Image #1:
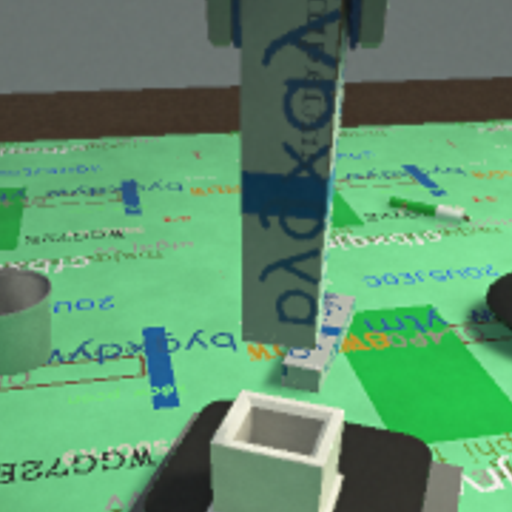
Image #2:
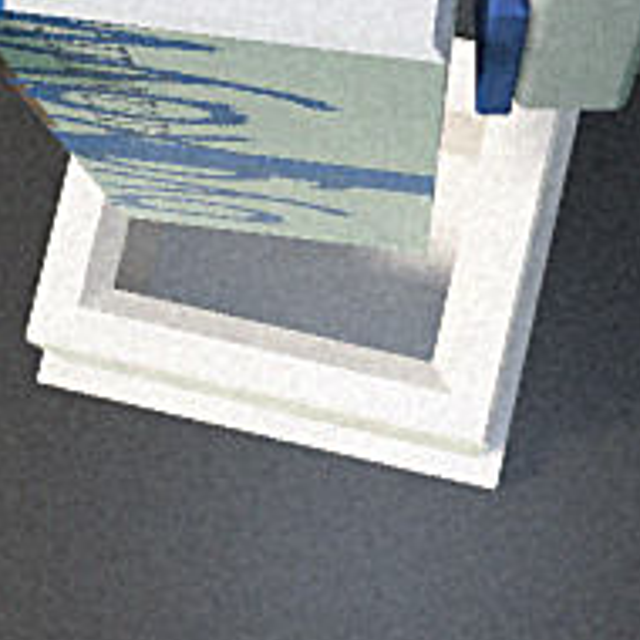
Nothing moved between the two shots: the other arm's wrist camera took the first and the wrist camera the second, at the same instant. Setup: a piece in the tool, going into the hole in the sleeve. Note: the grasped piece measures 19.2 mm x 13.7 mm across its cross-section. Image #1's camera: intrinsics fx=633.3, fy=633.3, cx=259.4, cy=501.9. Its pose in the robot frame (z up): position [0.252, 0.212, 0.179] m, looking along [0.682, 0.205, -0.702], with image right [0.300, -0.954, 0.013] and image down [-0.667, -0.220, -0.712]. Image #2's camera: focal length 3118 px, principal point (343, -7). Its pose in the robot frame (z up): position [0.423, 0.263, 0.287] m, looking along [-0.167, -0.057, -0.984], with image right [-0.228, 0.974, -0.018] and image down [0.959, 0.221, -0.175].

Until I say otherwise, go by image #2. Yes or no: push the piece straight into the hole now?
No. Roll the piece 6 degrees clockwise, as seen from its top. Then push it straight in.
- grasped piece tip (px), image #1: (282, 334)
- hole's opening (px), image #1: (279, 425)
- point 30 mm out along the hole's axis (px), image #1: (283, 336)
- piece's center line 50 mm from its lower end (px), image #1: (291, 122)
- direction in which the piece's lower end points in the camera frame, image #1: [-0.01, 0.71, 0.70]
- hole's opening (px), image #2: (300, 199)
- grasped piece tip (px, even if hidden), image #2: (289, 128)
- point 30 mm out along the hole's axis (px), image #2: (285, 147)
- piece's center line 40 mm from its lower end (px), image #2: (261, 23)
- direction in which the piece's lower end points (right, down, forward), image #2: [0.02, 0.18, 0.98]
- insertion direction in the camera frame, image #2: [0.02, 0.18, 0.98]
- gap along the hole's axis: 31.2 mm
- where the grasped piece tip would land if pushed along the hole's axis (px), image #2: (304, 185)
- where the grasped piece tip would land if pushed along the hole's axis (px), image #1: (278, 427)
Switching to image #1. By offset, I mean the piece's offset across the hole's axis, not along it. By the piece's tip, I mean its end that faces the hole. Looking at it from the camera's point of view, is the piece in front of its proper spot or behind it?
front
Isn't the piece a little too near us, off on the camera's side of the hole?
Yes
